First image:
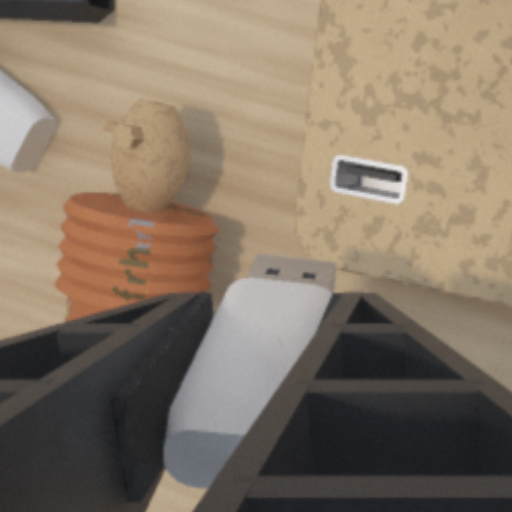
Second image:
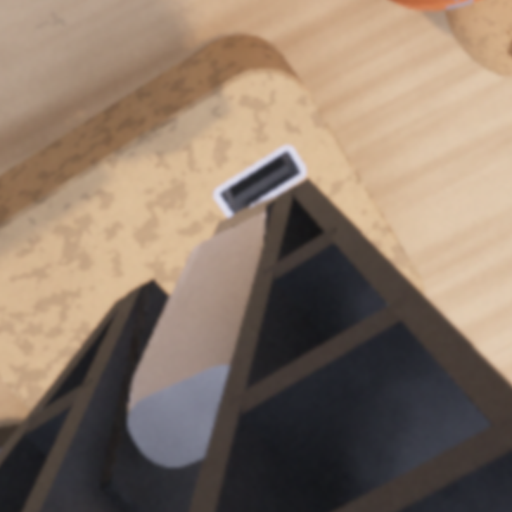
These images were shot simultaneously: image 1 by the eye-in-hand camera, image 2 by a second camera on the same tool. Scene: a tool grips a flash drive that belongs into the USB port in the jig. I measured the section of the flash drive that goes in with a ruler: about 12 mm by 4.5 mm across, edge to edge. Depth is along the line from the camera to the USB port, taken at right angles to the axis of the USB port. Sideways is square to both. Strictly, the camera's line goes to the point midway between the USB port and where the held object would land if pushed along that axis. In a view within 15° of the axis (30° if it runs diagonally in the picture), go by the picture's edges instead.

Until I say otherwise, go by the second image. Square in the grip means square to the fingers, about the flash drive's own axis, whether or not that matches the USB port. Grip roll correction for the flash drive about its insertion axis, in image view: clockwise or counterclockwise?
counterclockwise
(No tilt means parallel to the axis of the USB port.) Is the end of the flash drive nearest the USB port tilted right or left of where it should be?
right
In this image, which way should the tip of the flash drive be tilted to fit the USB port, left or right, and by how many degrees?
Left, 17.4 degrees
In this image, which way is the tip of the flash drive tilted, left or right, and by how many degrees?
Right, 17.4 degrees
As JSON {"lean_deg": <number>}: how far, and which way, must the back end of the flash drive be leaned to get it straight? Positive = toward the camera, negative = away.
{"lean_deg": -16.0}
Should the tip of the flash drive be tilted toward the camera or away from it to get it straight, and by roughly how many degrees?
Toward the camera, 16.0°
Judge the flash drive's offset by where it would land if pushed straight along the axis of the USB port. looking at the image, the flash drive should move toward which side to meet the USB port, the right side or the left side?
the right side
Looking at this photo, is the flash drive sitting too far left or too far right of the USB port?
It's sitting too far left.
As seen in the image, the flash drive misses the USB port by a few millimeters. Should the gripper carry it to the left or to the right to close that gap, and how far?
To the right, 1.6 mm
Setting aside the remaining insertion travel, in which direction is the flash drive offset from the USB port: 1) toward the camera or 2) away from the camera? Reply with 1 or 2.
1
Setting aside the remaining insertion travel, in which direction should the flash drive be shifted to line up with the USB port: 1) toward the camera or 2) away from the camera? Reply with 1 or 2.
2
